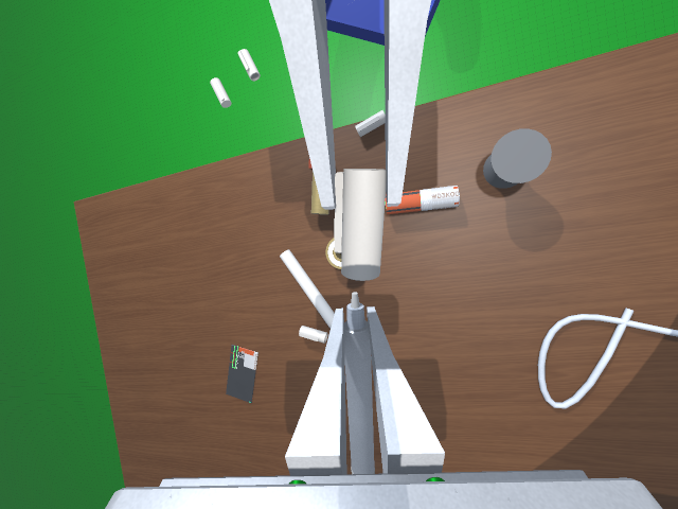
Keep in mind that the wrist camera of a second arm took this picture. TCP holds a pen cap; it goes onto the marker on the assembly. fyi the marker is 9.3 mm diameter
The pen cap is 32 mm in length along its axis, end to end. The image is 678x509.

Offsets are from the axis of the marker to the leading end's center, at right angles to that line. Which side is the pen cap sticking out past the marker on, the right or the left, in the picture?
right
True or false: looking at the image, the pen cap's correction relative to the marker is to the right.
False
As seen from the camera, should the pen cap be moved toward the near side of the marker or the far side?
far
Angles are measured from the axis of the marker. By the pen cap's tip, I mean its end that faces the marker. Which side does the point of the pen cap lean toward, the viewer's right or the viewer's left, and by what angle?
The viewer's left, 4°
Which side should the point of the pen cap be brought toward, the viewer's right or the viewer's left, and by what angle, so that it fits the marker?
The viewer's right, 4°
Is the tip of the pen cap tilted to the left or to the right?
The tip is tilted to the left.
